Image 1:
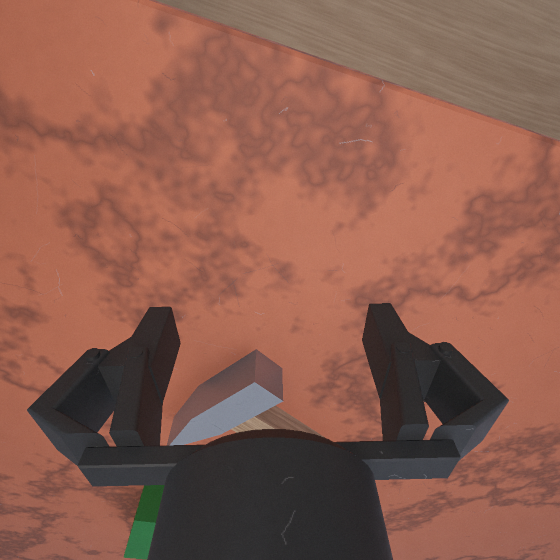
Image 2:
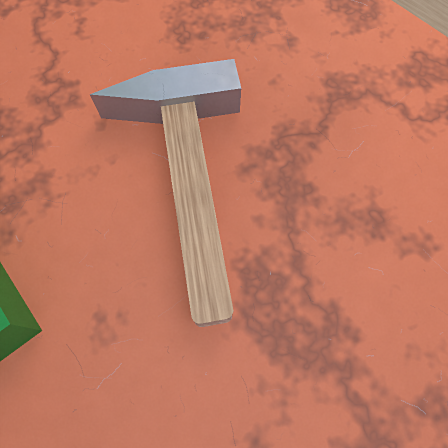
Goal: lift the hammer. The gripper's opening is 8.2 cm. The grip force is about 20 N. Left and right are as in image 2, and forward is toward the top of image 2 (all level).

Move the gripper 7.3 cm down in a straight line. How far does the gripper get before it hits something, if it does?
About 6.8 cm
